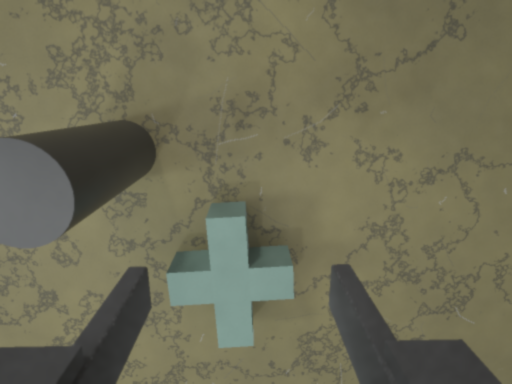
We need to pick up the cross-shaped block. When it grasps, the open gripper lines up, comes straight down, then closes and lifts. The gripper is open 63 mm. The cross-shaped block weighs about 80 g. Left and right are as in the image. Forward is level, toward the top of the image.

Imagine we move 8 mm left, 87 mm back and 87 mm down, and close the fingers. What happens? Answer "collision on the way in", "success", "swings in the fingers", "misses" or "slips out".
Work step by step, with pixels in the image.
Open fingertips: (187, 329) and (279, 327)
Their height above the table: 12 mm
Way in: clear.
The fingers overlap it by 16 mm from their tips.
Width at the pads: 21 mm
Once gripped, the pads press on it head-on.
Weight: about 80 g
Center of mass: (232, 274), 41 mm horizontally from the middle of where it's gripped
The pads can hold that.
Answer: success

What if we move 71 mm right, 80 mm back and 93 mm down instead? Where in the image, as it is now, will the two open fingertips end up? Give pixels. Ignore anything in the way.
(301, 312) and (390, 311)

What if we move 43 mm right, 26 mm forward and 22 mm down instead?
(269, 196) and (425, 195)
